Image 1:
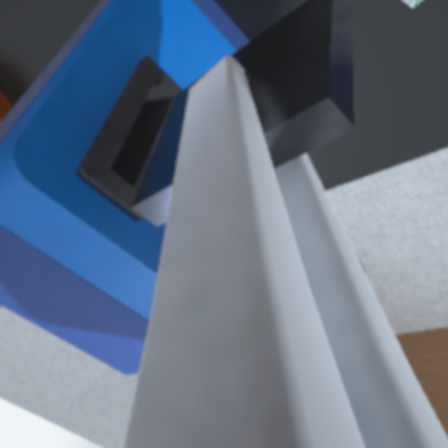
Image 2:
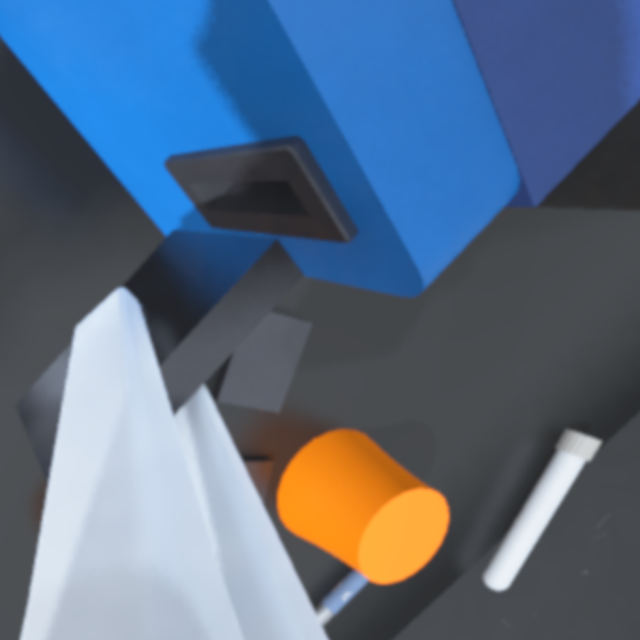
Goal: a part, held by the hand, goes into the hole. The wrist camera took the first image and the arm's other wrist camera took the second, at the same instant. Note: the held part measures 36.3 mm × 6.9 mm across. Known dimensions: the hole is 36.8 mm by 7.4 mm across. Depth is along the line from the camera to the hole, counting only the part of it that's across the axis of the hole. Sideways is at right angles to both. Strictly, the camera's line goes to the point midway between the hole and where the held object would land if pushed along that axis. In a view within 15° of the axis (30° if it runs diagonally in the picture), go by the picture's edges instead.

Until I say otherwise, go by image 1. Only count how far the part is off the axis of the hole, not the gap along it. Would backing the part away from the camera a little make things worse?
No
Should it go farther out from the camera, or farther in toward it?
Farther out from the camera, 14 mm.
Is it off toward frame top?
No
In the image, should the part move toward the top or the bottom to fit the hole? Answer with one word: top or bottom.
top
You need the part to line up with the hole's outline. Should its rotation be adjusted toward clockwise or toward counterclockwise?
It should be adjusted toward clockwise.
